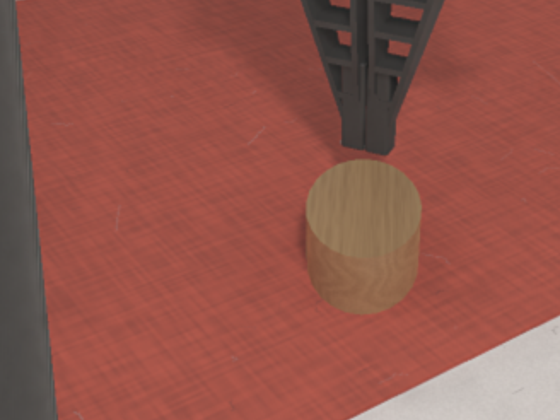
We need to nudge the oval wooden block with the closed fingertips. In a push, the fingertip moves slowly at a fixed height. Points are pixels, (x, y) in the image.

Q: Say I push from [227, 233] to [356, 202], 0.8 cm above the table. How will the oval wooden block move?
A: It slides, and turns clockwise by about 45° (seen from above).
